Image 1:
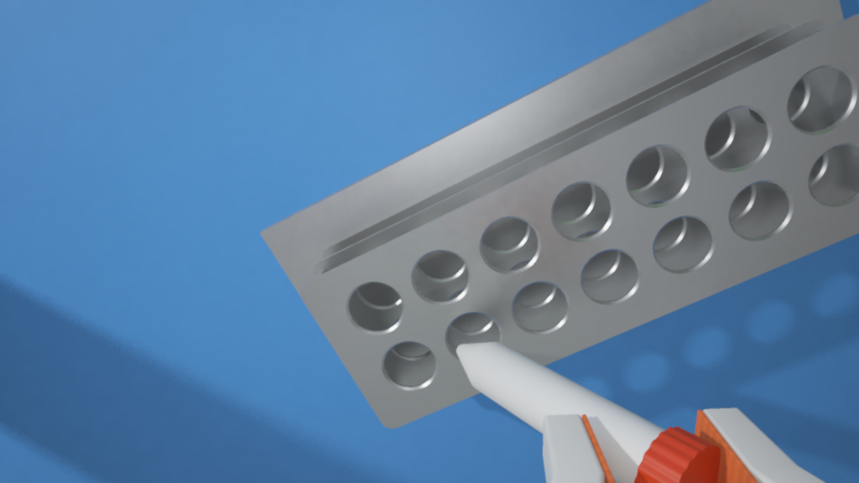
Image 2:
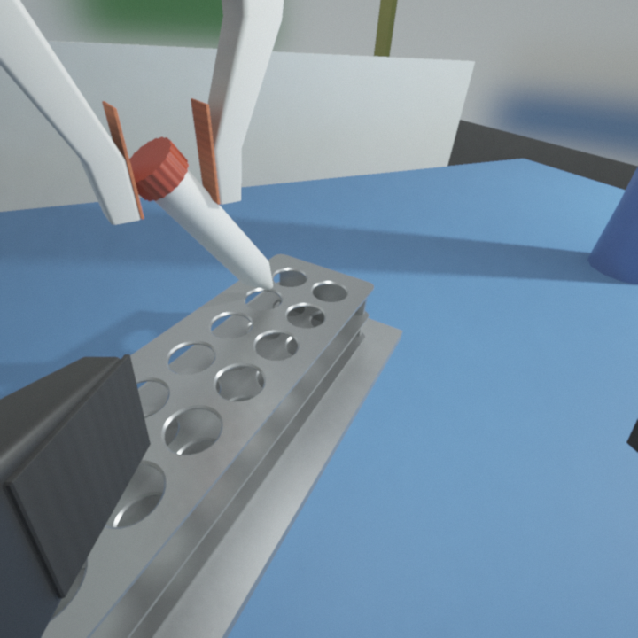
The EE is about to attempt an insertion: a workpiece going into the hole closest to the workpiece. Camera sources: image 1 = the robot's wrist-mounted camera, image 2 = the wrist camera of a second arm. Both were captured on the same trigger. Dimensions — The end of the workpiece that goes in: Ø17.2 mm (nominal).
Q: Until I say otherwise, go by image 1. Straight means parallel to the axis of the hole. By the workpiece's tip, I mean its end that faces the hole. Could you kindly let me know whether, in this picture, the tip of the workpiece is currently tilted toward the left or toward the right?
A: The tip is tilted toward the left.
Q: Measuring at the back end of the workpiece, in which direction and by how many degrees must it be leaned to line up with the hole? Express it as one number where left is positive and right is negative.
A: +35°
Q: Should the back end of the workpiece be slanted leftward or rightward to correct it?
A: It should be slanted leftward.
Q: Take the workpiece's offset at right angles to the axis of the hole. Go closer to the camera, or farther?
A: Closer.
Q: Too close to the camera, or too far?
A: Too far.
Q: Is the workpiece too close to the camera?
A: No.
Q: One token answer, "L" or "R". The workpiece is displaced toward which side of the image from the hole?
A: L
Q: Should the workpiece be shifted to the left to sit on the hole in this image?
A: No
